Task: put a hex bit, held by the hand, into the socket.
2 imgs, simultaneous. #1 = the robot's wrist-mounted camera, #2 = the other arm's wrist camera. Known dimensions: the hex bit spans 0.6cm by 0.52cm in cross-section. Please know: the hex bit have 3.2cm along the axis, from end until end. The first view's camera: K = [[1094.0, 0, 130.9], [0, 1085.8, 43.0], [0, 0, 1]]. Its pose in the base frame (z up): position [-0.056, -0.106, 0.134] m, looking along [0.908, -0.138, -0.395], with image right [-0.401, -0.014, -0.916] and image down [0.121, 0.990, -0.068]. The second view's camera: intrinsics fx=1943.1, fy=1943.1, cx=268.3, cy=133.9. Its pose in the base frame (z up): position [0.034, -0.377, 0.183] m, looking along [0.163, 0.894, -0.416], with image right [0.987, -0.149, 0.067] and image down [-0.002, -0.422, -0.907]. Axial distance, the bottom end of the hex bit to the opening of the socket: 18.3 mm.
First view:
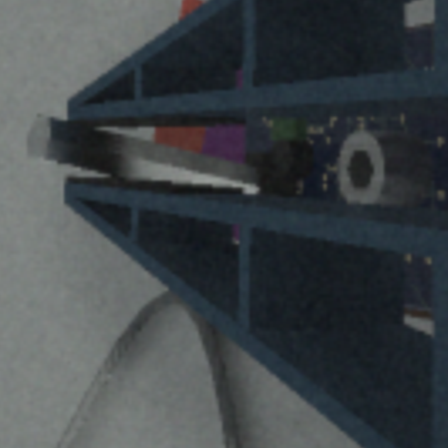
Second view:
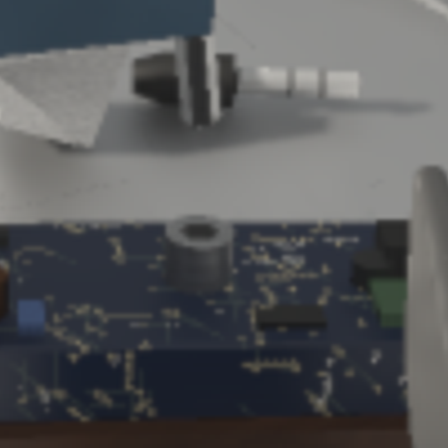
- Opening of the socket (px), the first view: x=360, y=169
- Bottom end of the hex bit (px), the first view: x=247, y=186
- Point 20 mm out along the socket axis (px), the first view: x=235, y=166
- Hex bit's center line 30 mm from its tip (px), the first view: x=52, y=140
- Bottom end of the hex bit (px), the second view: x=201, y=118
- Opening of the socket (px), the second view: x=199, y=231
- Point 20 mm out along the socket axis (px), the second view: x=206, y=115
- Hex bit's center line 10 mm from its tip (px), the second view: x=196, y=63
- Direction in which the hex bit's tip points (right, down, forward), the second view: [0.06, 0.81, 0.58]
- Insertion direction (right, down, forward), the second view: [-0.07, 0.91, 0.42]
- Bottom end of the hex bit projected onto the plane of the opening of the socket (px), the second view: x=195, y=223
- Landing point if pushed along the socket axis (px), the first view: x=361, y=188
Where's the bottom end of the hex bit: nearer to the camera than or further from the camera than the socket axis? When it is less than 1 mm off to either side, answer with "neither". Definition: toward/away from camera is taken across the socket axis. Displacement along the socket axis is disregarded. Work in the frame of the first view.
neither
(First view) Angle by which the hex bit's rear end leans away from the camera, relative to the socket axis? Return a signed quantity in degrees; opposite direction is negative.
-9
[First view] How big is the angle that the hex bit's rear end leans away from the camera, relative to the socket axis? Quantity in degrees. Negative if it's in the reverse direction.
-9
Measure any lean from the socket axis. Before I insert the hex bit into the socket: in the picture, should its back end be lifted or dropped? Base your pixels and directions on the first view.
Dropped
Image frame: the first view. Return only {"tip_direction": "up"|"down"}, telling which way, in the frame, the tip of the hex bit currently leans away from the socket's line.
{"tip_direction": "down"}
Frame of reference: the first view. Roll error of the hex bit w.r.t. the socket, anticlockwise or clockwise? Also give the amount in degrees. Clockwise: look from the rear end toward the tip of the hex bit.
Can't tell exactly from this view: somewhere between 13 degrees clockwise and 15 degrees anticlockwise. A closer look or another angle would help.
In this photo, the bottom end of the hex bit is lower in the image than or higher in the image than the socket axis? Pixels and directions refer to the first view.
Lower
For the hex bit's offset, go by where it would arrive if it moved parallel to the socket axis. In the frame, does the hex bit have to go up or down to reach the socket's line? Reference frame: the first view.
It has to go up in the frame.
